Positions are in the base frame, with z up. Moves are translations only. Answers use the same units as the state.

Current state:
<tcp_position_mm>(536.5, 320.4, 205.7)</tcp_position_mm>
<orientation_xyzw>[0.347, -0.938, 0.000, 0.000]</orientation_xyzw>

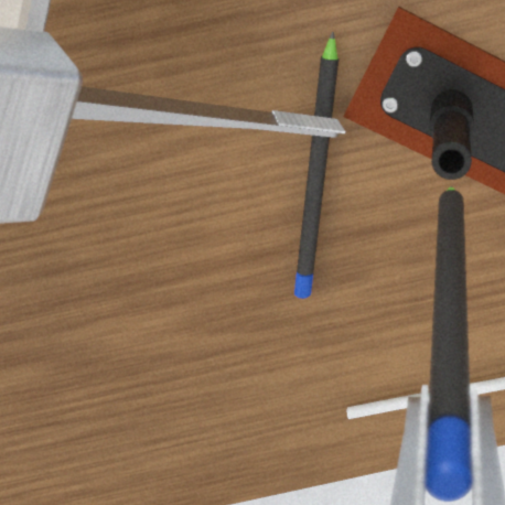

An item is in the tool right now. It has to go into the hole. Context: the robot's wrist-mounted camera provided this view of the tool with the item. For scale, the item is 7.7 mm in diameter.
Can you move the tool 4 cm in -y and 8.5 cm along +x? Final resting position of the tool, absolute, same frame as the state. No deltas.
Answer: (621.5, 280.4, 205.7)
